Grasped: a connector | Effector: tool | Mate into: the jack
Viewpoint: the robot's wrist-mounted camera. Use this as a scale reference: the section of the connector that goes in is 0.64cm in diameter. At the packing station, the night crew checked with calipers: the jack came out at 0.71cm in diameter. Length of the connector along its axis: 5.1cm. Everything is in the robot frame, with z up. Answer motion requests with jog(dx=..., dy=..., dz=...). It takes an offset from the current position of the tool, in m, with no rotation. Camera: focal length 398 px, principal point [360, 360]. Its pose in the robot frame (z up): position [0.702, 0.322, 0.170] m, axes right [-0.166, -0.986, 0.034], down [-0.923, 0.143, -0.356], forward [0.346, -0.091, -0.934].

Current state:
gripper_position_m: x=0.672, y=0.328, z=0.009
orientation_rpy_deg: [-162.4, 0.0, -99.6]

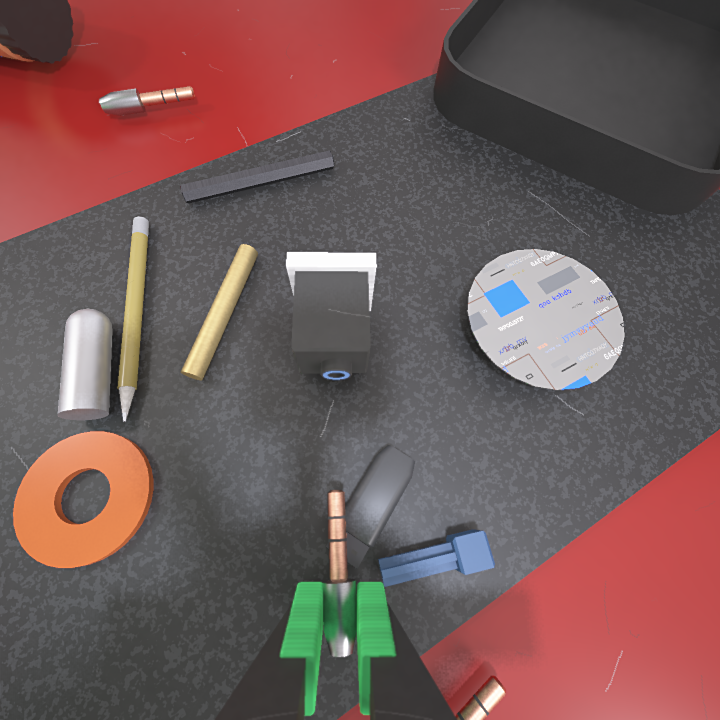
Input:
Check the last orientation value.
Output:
[-162.4, 0.0, -99.6]
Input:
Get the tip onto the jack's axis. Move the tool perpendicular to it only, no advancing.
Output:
jog(dx=0.000, dy=0.000, dz=0.006)
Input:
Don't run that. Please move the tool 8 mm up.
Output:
jog(dx=0.000, dy=0.000, dz=0.008)
